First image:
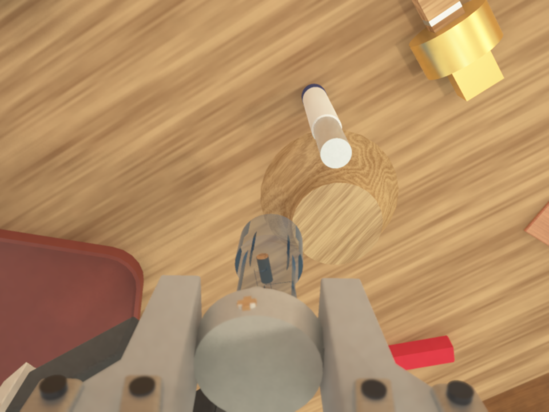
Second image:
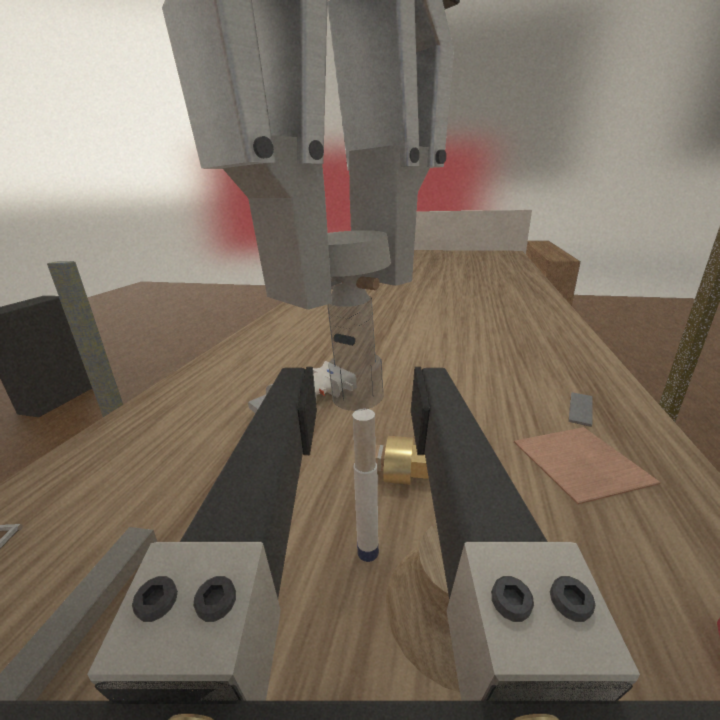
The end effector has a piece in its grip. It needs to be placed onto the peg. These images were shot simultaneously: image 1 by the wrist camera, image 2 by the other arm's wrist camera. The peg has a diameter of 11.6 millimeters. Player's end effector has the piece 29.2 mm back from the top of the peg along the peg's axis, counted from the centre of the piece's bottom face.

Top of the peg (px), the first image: (336, 153)
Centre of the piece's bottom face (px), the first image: (271, 242)
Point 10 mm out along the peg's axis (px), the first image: (339, 162)
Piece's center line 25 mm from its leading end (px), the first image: (267, 281)
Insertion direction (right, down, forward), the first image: [-0.01, -0.40, 0.92]
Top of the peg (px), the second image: (363, 414)
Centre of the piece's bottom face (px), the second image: (358, 396)
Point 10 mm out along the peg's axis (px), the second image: (363, 397)
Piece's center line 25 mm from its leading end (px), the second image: (353, 341)
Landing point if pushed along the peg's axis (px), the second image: (360, 454)
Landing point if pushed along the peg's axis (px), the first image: (270, 207)

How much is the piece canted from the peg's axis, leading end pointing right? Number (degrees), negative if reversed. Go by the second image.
2

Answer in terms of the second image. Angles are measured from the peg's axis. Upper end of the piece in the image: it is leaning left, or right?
left

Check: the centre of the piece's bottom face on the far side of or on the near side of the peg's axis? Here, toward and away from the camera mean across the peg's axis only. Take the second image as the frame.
Near side

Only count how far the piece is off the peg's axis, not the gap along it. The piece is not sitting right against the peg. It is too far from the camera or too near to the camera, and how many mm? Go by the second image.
Too near to the camera, by 32.4 mm.

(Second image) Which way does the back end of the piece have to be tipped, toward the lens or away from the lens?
Away from the lens

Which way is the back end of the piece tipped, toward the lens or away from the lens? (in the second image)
Toward the lens

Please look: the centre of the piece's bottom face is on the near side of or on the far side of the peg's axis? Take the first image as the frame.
Far side

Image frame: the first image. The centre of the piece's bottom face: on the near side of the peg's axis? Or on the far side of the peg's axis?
Far side
